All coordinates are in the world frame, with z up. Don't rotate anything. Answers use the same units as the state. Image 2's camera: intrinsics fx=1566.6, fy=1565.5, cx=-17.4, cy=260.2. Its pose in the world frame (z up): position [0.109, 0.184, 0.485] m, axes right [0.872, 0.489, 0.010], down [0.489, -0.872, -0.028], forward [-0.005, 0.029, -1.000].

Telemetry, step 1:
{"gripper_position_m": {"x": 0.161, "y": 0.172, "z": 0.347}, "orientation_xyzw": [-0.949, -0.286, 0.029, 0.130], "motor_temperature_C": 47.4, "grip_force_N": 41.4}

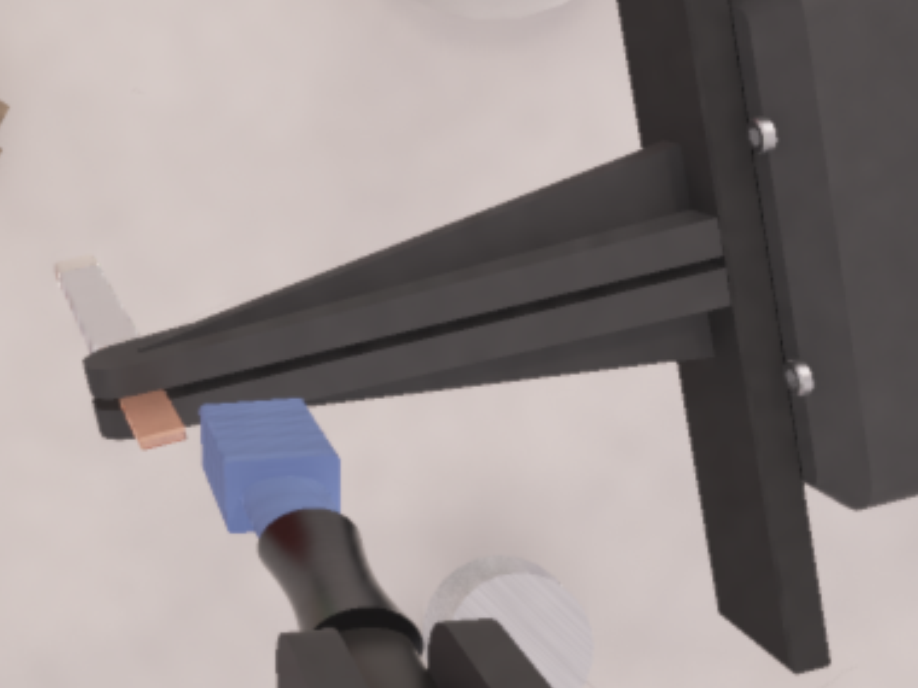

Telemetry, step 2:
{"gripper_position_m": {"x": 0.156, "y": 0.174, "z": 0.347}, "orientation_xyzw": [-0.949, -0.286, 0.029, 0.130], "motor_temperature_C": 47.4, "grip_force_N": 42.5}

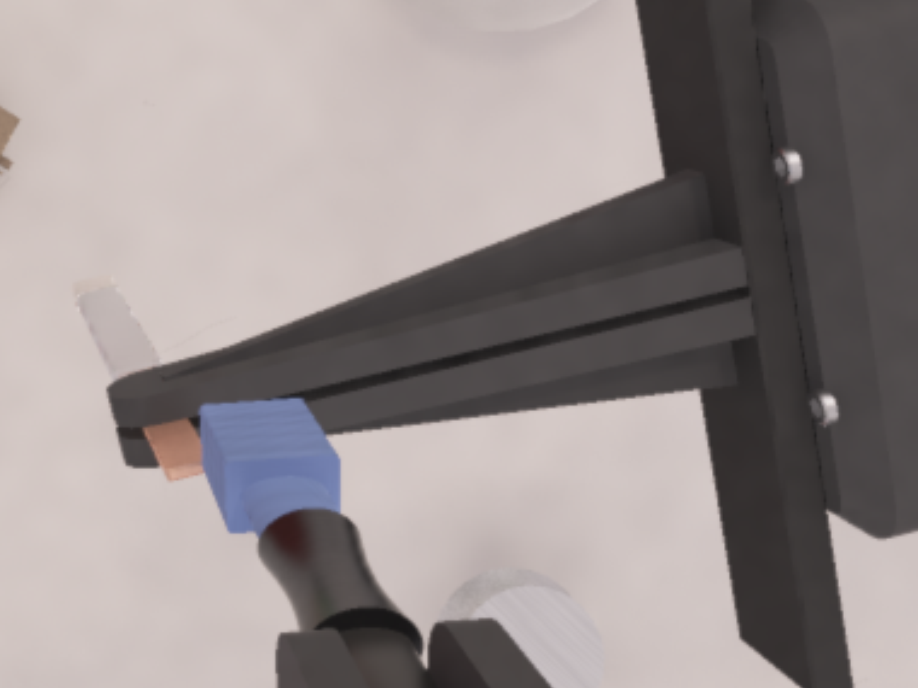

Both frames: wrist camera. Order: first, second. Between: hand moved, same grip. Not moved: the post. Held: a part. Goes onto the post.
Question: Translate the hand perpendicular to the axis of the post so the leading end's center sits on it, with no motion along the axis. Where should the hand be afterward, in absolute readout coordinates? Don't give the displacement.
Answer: {"x": 0.152, "y": 0.166, "z": 0.346}

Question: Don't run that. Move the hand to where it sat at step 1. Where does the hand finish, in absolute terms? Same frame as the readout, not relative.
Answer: {"x": 0.161, "y": 0.172, "z": 0.347}
